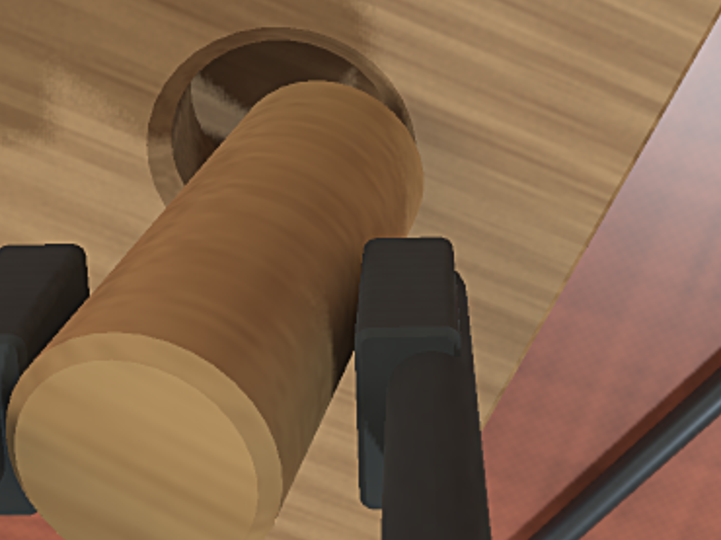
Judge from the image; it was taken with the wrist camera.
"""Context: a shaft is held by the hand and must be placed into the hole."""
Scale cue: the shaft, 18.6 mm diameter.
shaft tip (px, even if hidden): (329, 169)
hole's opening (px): (281, 153)
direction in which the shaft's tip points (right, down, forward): [0.20, -0.37, 0.91]
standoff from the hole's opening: 0.002 m
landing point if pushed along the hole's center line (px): (330, 160)

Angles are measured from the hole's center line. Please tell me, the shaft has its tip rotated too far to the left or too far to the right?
Too far to the right.

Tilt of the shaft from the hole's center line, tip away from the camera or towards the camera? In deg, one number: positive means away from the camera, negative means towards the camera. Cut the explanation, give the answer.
0
